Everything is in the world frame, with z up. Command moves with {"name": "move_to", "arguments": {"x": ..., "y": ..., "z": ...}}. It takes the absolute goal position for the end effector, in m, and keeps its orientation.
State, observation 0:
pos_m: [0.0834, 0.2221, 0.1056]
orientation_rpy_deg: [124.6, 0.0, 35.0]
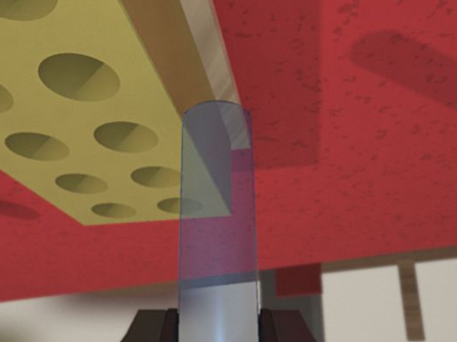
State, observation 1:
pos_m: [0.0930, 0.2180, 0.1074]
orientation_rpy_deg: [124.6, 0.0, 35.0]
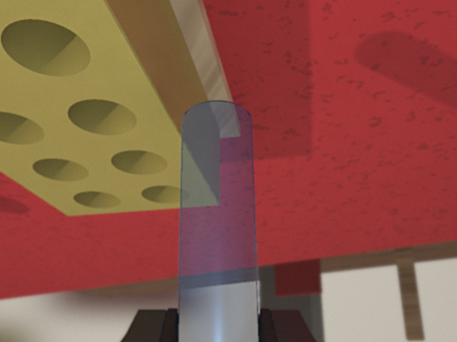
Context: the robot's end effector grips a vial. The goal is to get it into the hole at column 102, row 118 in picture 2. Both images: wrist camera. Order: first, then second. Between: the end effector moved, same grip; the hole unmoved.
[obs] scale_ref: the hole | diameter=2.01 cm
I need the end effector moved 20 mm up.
{"name": "move_to", "arguments": {"x": 0.0930, "y": 0.2180, "z": 0.1274}}
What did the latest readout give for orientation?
[124.6, 0.0, 35.0]
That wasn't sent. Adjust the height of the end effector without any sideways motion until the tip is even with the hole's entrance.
{"name": "move_to", "arguments": {"x": 0.0930, "y": 0.2180, "z": 0.1003}}
